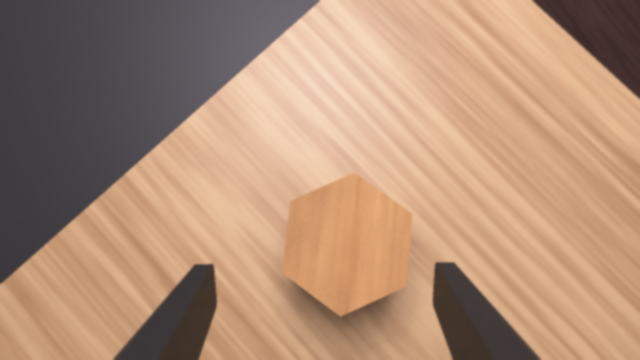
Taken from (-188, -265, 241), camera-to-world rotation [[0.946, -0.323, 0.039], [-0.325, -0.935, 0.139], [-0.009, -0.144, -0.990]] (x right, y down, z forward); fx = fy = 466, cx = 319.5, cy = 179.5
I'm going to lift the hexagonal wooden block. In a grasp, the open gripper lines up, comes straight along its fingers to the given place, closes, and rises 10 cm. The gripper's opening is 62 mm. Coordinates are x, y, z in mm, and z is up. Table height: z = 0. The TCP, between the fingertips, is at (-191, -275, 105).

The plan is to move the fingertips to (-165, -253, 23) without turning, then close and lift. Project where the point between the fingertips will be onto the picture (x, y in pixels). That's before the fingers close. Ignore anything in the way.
(362, 206)

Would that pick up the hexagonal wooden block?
No.
